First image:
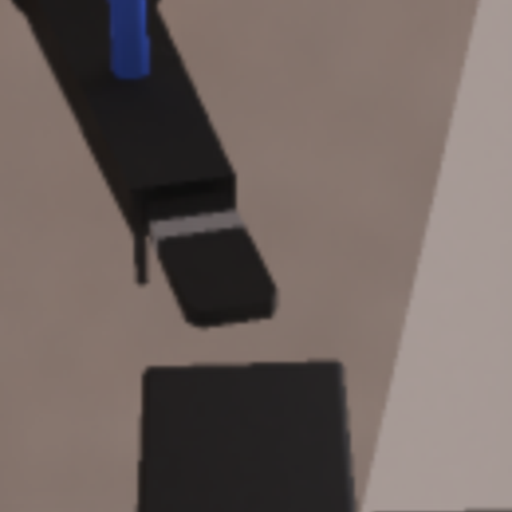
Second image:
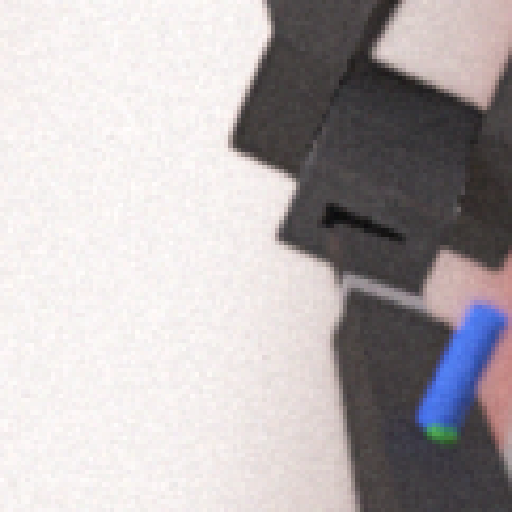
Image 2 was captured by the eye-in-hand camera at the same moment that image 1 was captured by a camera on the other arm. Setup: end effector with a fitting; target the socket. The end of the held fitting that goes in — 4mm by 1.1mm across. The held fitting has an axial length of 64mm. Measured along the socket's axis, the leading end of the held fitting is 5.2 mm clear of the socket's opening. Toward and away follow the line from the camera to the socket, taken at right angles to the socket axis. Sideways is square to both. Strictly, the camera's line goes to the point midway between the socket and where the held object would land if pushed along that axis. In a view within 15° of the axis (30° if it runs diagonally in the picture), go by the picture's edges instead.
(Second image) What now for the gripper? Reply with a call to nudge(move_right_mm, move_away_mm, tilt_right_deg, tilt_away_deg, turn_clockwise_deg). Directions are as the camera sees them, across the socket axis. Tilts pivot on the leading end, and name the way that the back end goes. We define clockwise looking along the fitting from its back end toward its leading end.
nudge(-0.4, 1.3, -13, -2, 0)
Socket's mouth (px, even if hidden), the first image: (244, 410)
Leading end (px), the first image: (236, 315)
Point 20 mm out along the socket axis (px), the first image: (239, 172)
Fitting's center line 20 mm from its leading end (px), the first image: (139, 113)
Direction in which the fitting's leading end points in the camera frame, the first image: [0.26, 0.46, -0.85]
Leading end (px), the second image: (367, 241)
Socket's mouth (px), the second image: (363, 231)
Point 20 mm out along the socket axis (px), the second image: (314, 366)
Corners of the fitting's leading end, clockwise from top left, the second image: (340, 223), (400, 244), (393, 259), (334, 238)
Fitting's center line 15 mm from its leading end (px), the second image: (404, 378)
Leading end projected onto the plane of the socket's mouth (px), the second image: (378, 211)
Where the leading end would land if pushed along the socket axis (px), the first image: (237, 384)
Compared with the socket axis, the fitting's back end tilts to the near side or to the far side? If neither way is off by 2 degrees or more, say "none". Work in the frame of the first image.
none
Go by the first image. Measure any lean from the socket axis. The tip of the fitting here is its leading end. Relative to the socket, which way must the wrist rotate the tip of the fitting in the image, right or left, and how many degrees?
Left, 13 degrees
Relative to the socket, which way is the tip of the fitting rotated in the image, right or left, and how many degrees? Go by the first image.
Right, 13 degrees
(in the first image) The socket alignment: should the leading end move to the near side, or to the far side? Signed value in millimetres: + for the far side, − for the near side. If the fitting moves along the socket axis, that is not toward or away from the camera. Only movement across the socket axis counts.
1.3
